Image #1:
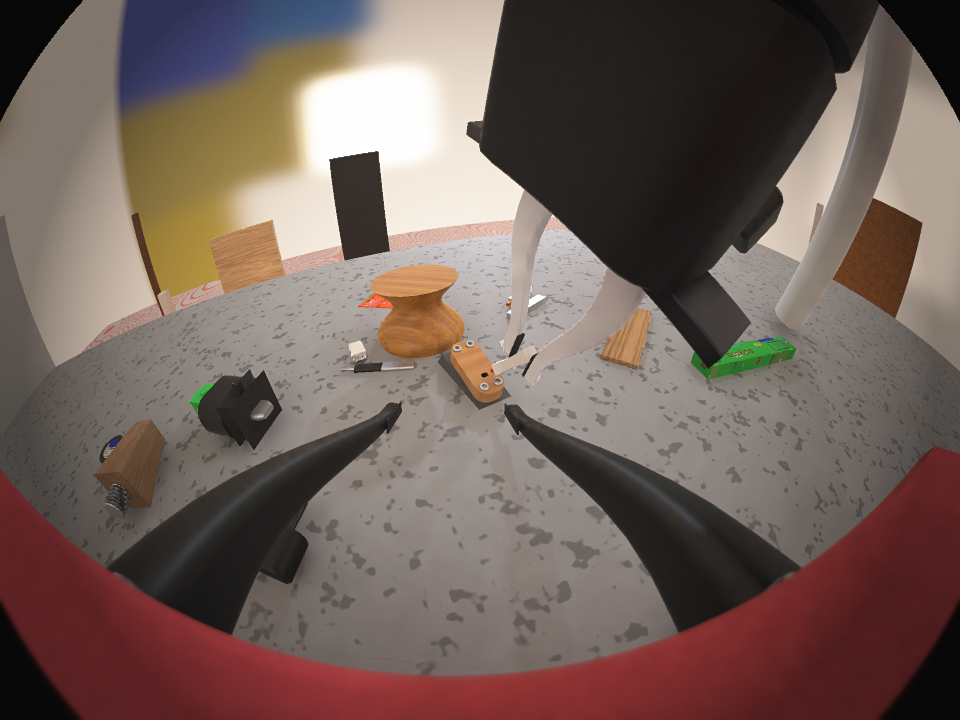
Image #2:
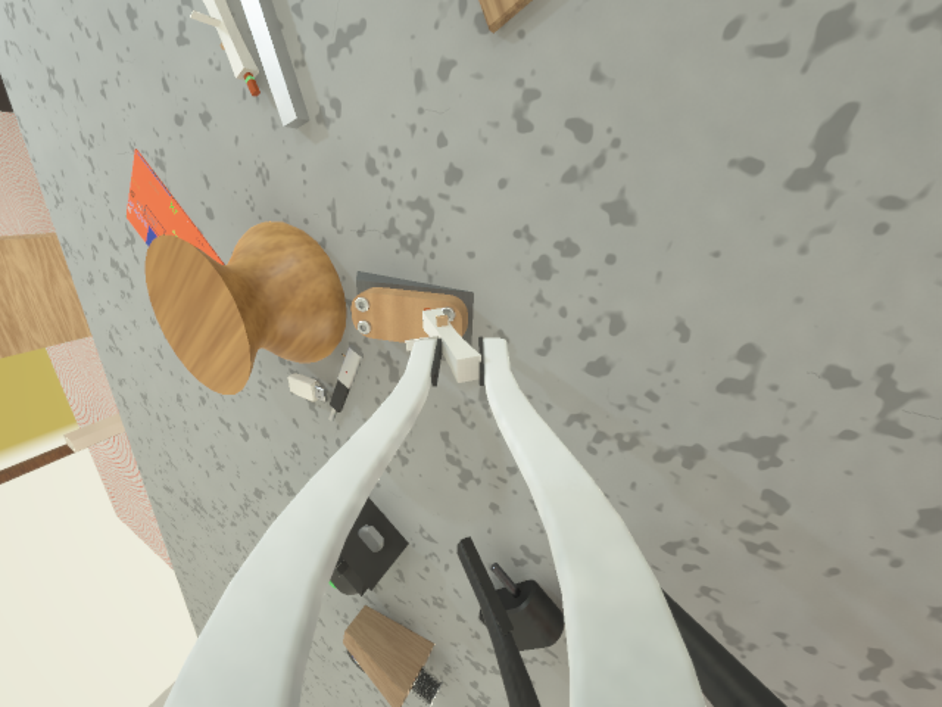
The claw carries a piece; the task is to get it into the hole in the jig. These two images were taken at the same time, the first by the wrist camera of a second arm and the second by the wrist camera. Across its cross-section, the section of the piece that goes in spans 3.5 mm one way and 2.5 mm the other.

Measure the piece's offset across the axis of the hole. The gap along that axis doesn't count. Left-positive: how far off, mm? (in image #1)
-5 mm
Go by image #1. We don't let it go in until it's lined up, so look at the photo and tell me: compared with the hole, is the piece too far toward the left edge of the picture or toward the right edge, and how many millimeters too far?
Toward the right edge, 5 mm
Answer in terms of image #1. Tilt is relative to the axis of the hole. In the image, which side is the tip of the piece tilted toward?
Left
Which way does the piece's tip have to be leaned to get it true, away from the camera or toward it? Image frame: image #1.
Toward
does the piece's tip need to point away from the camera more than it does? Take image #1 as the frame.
no
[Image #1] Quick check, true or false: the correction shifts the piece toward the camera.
True
